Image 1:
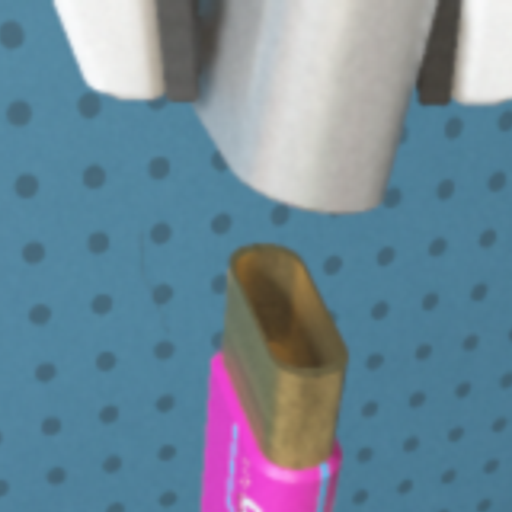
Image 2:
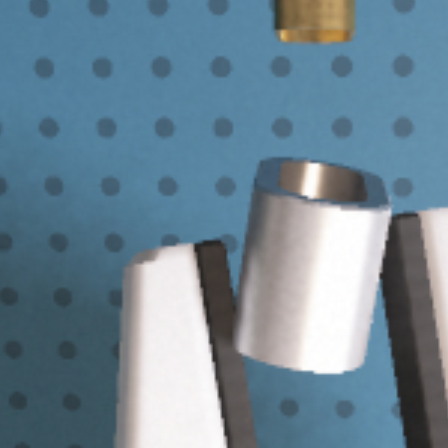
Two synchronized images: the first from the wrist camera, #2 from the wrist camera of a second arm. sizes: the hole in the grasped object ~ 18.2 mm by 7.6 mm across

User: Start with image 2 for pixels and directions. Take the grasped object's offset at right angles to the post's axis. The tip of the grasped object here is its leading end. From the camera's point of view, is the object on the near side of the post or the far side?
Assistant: The far side.

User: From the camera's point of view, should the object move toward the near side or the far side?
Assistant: Toward the near side.

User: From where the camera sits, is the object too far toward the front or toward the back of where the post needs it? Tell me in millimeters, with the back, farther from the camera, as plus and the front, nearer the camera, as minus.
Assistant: +3 mm

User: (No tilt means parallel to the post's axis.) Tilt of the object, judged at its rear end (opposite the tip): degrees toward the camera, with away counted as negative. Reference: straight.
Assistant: -7°

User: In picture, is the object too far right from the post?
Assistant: Yes

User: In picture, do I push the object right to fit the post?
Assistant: No

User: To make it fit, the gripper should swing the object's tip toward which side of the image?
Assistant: Left
